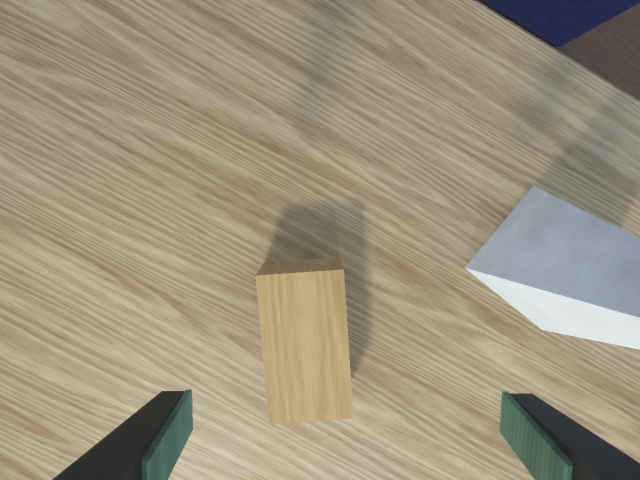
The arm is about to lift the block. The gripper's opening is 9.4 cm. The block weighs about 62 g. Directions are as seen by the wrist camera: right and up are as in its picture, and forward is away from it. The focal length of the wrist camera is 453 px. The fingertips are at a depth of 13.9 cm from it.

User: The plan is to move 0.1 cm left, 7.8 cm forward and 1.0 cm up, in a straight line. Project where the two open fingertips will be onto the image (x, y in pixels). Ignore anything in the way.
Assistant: [237, 327] and [434, 328]

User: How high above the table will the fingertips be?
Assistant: 3.1 cm

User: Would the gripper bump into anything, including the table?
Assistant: No

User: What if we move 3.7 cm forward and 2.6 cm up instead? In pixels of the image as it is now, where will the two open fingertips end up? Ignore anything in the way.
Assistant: [219, 307] and [462, 309]

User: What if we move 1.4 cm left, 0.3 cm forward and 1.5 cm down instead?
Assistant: [151, 454] and [453, 456]
